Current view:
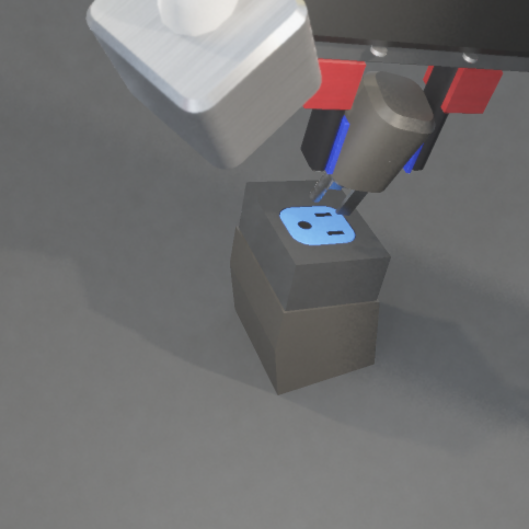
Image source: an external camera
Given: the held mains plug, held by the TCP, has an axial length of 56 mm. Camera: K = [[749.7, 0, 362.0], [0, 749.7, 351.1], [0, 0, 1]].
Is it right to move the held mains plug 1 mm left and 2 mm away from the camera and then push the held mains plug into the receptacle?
Not yet. Swing the held mains plug's rear end 18° left and 10° away from the camera, pivoting on its tip. Then make that move, and push it straight in.
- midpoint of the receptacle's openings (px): (317, 224)
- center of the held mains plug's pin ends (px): (326, 199)
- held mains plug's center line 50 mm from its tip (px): (395, 108)
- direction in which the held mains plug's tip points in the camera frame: [-0.51, 0.48, 0.71]
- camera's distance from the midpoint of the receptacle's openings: 30.9 cm
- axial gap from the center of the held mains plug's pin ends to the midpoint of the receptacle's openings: 13 mm
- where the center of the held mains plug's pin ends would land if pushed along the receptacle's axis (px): (319, 227)
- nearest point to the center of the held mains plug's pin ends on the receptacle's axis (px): (324, 197)
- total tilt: 21°
